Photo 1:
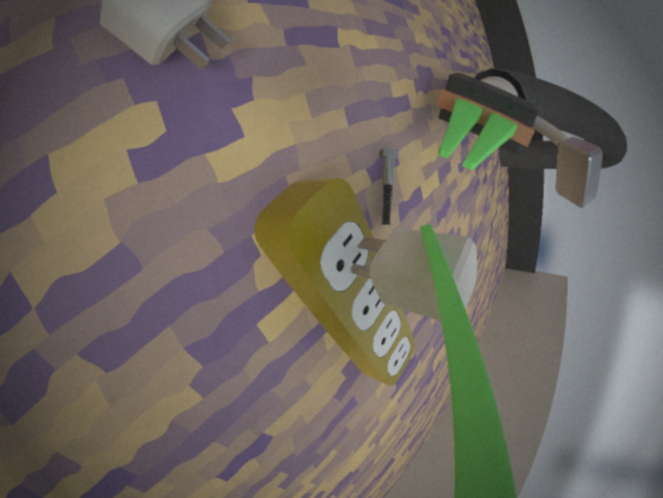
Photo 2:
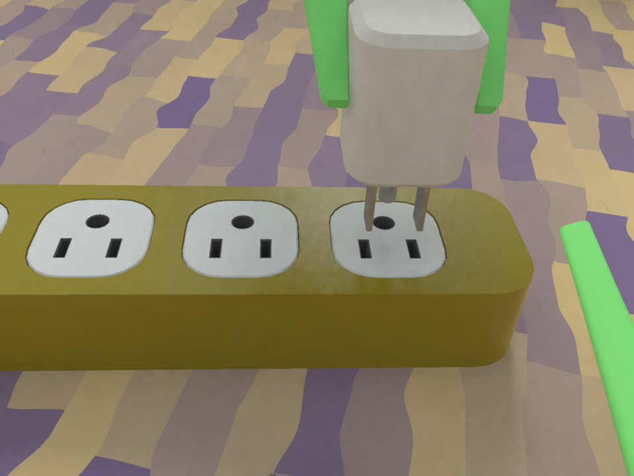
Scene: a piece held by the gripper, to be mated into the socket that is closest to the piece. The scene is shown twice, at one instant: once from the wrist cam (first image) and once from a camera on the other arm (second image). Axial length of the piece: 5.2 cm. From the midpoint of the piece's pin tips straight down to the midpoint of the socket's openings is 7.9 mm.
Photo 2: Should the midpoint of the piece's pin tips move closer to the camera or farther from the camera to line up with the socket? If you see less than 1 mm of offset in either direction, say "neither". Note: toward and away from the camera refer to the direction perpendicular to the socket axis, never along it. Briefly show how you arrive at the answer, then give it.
Photo 2: tip at (389, 212), socket at (386, 236)
Photo 1: tip at (359, 259), socket at (347, 256)
Let g be the gap along the axis, d the offset away from photo 2's camera, and s the offset to the right in photo 2
s ≈ 0.0 mm
In photo 2 it looks 6.2 mm out along the axis: 0.79 g + 0.62 d = 6.2
In photo 1 it looks 6.1 mm out along the axis: 0.77 g - 0.48 d - 0.41 s = 6.1
Solving: g = 7.9 mm, d = -0.1 mm
Answer: neither
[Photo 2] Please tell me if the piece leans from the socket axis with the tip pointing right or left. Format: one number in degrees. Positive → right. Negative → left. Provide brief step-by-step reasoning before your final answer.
Tip at (389, 212)
50 mm back along its center line: (416, 21)
If it were straight, that would be at (416, 22)
The difference has a component of 0.1 px left
At about 4.77 px/mm, that's 0.1 / 4.77 = 0.0 mm
Its tail end leans asin(0.0 / 50) = 0° that way
Answer: 0
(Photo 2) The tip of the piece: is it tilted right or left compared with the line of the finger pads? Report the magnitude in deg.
1° right
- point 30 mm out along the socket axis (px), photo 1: (400, 268)
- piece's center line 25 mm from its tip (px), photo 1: (406, 269)
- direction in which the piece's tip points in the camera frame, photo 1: [-0.71, -0.14, 0.68]
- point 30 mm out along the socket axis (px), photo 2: (400, 137)
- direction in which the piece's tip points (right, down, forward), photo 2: [-0.04, 0.78, 0.62]
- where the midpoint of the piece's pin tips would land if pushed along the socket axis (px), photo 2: (386, 236)
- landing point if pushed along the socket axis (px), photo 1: (347, 256)
